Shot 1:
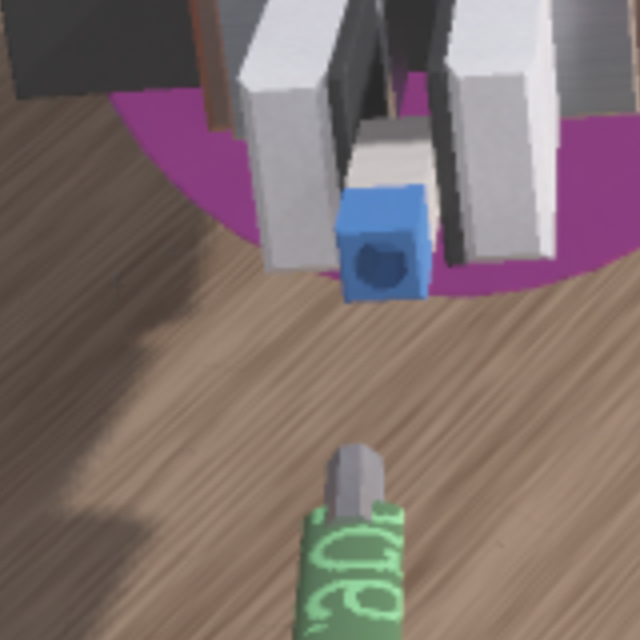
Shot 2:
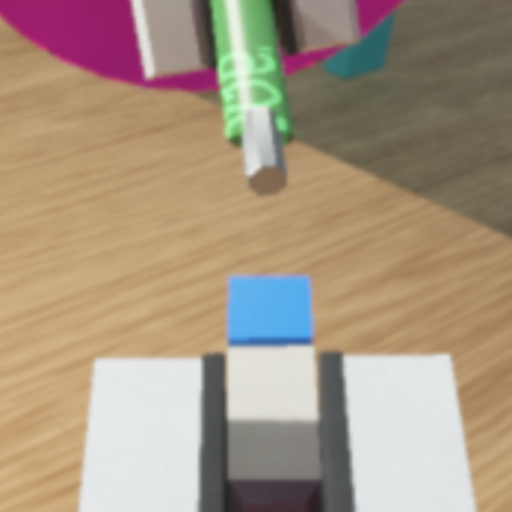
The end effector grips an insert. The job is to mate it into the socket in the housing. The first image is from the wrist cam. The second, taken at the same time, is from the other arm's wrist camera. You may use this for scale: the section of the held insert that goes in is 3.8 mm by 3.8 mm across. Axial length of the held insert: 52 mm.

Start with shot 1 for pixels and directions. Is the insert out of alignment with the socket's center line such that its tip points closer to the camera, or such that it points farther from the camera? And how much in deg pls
farther, 3°

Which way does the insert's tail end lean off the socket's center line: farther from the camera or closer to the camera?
closer

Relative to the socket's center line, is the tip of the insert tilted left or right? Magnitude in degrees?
left, 3°

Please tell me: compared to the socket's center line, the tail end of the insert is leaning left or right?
right

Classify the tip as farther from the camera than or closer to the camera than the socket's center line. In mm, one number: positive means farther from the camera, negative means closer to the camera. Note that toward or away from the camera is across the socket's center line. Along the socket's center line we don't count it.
4.2

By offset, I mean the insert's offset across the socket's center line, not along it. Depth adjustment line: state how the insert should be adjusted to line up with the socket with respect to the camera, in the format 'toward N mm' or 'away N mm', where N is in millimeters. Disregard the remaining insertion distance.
toward 4.2 mm
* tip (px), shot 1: (355, 467)
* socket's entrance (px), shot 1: (380, 265)
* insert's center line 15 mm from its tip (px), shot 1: (349, 582)
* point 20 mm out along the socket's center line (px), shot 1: (356, 388)
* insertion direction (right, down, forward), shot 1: [0.12, -0.38, 0.92]
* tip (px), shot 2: (267, 181)
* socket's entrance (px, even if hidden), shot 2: (269, 304)
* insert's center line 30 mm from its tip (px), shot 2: (243, 18)
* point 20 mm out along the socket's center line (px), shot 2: (265, 166)
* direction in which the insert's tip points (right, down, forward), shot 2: [0.08, 0.51, -0.86]
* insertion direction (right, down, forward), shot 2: [0.01, 0.48, -0.88]
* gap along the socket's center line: 23.6 mm
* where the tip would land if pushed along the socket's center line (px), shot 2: (271, 344)
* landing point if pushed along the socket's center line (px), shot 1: (383, 314)
